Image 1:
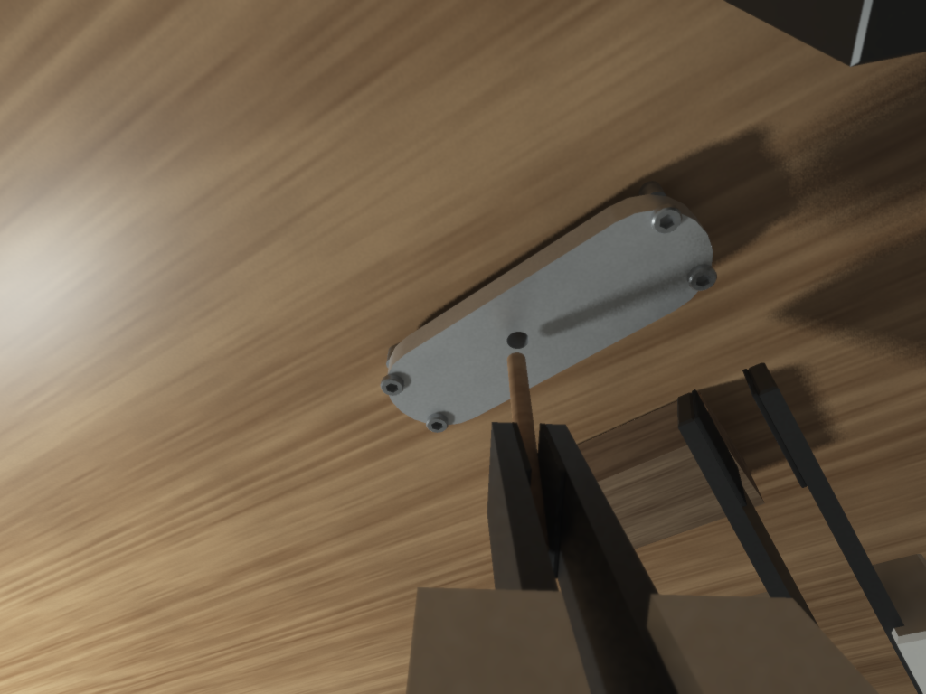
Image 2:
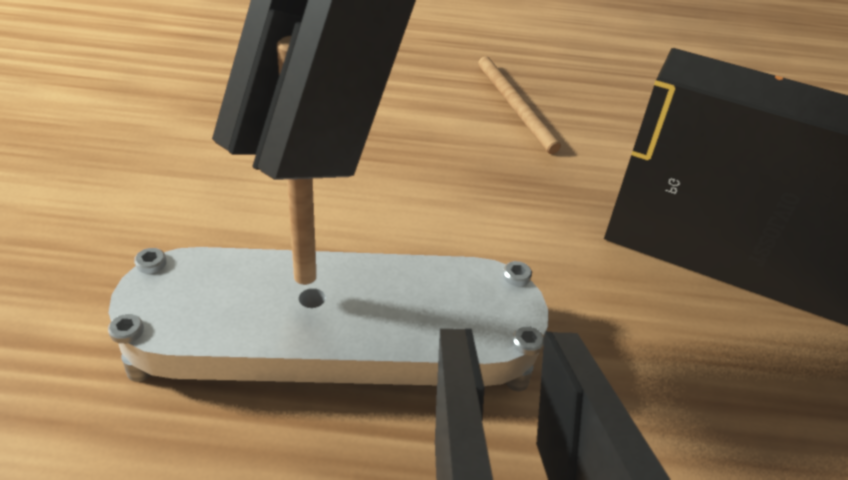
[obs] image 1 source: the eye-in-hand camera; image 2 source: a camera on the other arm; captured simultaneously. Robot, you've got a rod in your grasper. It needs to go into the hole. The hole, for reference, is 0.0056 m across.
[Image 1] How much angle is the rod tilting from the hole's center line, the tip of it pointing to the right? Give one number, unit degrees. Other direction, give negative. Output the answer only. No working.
0
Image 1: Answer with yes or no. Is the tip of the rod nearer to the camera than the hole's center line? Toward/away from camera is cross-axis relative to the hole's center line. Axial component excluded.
no
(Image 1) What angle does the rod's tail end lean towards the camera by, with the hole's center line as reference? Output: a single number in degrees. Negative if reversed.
0
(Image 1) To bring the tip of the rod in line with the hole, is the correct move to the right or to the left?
right
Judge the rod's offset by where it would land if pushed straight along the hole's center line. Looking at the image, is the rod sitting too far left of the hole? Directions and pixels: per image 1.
Yes
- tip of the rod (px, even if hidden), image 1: [516, 358]
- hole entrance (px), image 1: [518, 340]
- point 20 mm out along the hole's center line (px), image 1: [524, 396]
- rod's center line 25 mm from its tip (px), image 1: [524, 435]
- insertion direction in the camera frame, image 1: [0.00, -0.64, 0.77]
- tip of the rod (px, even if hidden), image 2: [305, 278]
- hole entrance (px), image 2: [312, 298]
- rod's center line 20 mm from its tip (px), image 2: [301, 202]
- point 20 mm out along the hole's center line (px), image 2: [308, 226]
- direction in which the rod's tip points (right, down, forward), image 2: [-0.07, 0.73, 0.68]
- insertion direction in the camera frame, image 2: [-0.07, 0.73, 0.68]
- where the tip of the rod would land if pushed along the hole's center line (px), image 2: [306, 298]
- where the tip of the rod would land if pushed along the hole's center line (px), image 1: [514, 342]
